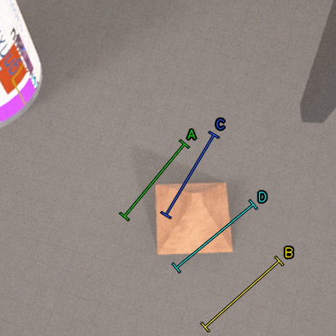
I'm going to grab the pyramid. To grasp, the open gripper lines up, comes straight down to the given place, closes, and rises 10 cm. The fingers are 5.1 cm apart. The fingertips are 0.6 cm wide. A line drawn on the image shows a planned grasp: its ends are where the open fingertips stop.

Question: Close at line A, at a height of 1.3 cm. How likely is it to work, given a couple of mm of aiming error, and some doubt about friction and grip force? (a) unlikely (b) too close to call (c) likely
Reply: a
